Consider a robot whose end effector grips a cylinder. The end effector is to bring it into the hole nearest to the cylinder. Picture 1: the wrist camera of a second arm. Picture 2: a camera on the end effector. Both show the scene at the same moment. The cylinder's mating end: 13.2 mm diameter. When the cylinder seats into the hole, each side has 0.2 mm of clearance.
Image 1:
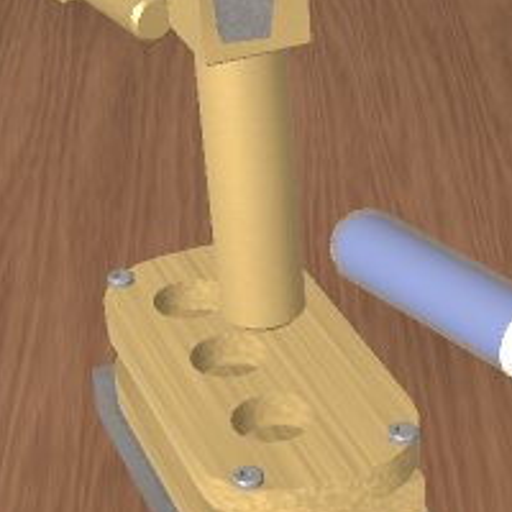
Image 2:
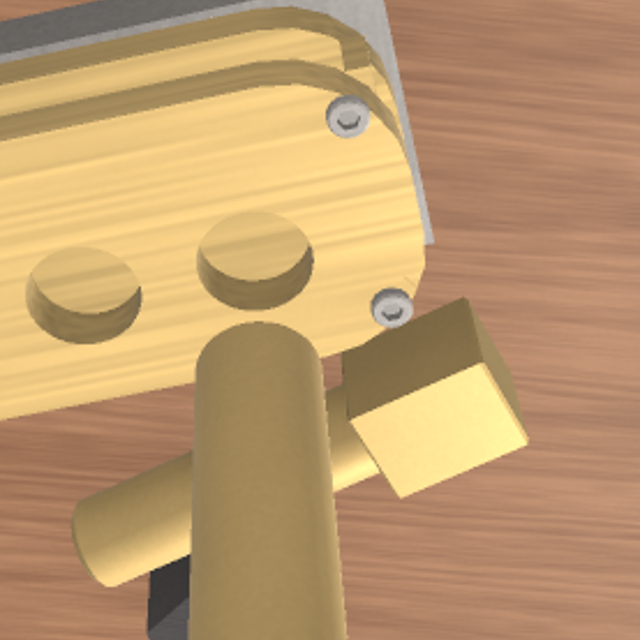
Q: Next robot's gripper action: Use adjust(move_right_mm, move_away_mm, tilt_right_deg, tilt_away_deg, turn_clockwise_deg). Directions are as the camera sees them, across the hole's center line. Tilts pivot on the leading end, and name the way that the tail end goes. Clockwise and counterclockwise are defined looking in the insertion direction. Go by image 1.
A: adjust(0.0, 0.0, 0, 0, 0)
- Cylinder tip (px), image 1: x=263, y=312
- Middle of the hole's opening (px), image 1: x=273, y=417
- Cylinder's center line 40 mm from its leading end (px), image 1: x=242, y=74
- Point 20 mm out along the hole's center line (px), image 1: x=263, y=312
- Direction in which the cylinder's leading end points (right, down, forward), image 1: [0.06, 0.83, 0.56]
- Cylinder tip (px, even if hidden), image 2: x=258, y=366
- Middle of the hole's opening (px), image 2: x=254, y=262
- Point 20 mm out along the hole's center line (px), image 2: x=258, y=367
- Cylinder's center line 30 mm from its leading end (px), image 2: x=265, y=576
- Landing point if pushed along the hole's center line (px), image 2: x=254, y=262
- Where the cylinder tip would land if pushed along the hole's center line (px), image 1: x=272, y=417
